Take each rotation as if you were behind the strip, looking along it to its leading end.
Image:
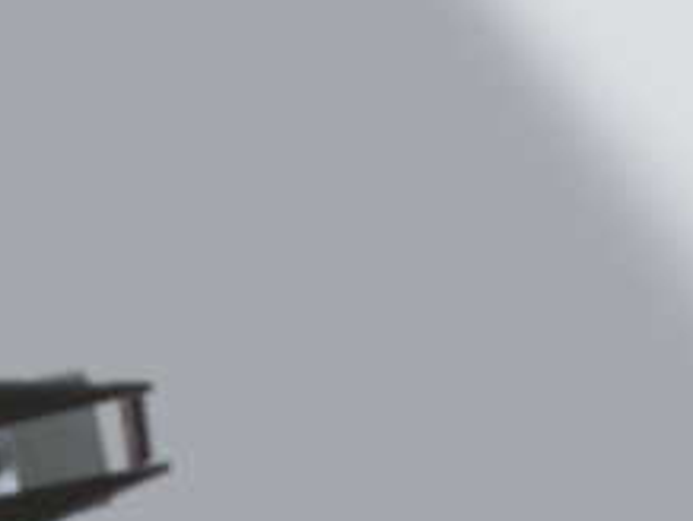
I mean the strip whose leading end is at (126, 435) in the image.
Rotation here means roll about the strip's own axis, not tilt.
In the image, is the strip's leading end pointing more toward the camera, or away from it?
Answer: Toward
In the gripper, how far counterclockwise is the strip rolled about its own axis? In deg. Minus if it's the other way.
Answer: 5
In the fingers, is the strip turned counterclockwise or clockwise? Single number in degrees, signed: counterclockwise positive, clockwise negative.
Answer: 5
